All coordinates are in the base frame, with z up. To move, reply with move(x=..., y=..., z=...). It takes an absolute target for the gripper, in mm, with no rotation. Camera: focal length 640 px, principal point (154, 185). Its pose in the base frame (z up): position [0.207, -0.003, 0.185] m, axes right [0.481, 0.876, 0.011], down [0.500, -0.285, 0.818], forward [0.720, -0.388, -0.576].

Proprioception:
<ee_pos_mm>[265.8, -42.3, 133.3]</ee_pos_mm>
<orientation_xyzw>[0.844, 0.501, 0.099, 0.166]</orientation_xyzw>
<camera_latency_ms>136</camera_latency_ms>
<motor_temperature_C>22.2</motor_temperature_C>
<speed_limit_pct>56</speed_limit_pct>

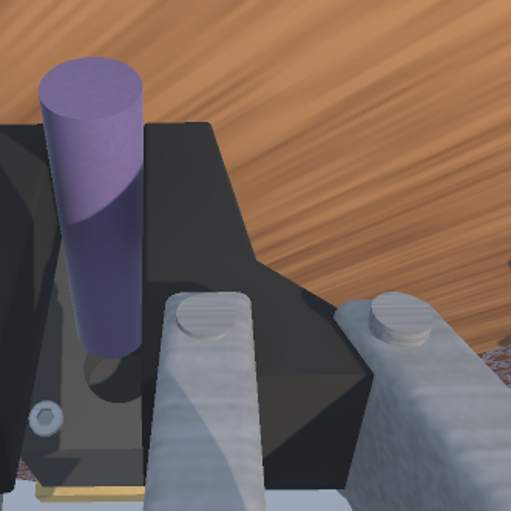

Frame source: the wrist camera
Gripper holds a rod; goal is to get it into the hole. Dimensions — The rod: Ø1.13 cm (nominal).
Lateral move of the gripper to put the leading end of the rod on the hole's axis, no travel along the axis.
move(x=265.7, y=-42.5, z=129.8)
